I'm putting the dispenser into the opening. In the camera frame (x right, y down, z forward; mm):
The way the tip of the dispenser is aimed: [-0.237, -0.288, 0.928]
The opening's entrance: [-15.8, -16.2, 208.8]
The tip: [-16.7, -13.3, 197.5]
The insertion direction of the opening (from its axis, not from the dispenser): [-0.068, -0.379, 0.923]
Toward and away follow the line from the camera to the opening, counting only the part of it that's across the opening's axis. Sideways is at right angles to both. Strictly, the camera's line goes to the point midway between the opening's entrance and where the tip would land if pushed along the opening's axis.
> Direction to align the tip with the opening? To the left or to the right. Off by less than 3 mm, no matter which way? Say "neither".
neither
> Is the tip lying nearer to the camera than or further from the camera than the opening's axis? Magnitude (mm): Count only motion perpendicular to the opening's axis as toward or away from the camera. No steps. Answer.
nearer, 1.6 mm
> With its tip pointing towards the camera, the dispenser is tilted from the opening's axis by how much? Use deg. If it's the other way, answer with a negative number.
-6
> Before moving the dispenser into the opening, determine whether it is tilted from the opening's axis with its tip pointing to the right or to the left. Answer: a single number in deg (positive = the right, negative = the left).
-10
